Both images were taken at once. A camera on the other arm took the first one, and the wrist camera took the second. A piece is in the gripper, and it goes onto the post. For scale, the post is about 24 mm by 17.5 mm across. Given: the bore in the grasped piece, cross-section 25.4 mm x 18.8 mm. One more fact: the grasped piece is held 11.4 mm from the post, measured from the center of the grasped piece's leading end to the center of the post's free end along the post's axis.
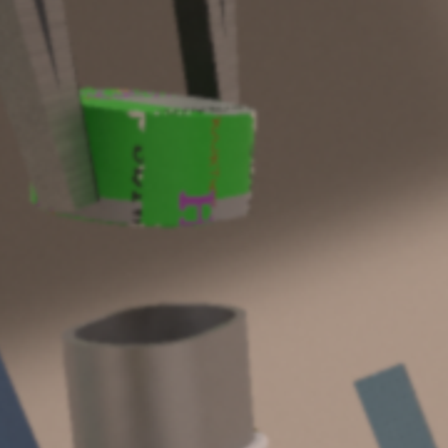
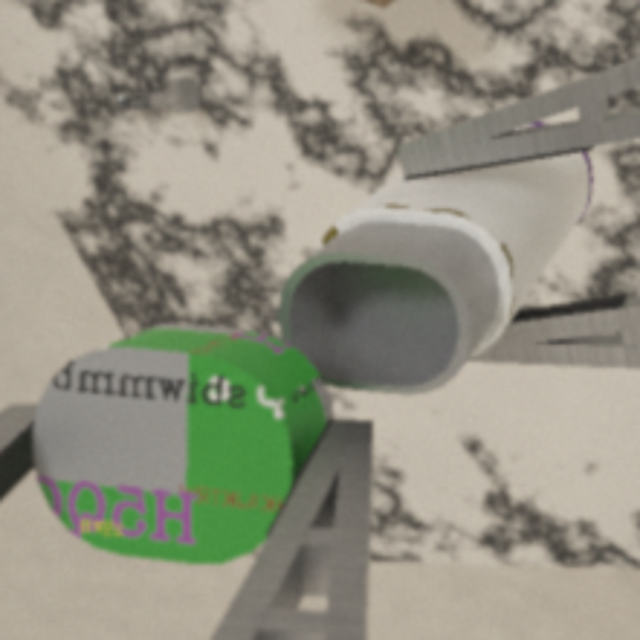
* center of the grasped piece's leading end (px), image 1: (145, 207)
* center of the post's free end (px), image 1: (157, 323)
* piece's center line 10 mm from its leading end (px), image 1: (147, 129)
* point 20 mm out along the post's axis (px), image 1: (142, 154)
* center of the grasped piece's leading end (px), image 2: (214, 424)
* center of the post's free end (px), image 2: (373, 324)
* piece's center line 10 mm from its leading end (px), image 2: (175, 447)
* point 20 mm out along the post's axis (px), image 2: (318, 380)
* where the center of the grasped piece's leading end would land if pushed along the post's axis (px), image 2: (251, 390)
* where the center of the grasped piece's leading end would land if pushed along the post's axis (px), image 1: (153, 292)
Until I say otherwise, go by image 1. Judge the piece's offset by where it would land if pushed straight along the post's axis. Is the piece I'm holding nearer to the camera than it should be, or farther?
It's farther than it should be.
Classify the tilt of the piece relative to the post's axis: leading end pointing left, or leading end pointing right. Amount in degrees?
left, 6.5°
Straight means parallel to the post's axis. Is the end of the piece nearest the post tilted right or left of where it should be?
left
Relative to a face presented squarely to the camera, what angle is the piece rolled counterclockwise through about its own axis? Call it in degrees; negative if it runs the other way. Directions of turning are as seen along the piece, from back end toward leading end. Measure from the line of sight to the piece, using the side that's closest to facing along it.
-31.1
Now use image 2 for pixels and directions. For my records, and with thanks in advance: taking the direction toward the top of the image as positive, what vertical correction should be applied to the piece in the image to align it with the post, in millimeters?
+9 mm
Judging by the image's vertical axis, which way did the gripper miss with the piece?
Down
